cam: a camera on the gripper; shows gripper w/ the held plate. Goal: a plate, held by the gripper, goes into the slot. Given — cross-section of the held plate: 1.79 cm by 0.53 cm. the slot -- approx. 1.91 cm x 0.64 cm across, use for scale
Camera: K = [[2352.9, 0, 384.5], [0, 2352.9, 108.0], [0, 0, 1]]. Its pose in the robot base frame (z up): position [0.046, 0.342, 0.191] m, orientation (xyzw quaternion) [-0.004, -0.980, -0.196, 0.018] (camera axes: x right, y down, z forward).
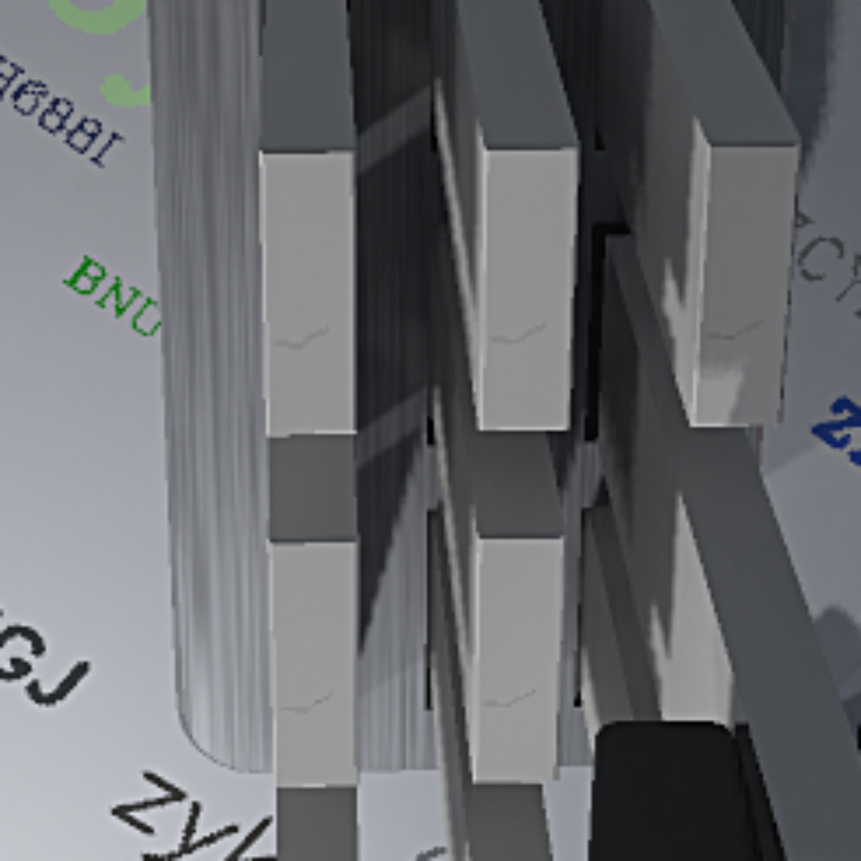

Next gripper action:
It's lined up and straight, so slide it straight in.
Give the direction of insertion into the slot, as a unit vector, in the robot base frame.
[0.00, 0.00, -1.00]
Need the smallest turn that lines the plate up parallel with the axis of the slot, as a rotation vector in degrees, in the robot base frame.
[0, 0, 0]
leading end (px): [635, 340]
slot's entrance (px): [630, 333]
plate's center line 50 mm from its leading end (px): [757, 761]
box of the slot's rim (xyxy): [584, 220, 677, 442]
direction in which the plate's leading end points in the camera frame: [-0.04, -0.38, 0.92]
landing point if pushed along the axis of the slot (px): [632, 331]
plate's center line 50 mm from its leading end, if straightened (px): [755, 761]
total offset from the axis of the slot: 0.03 cm
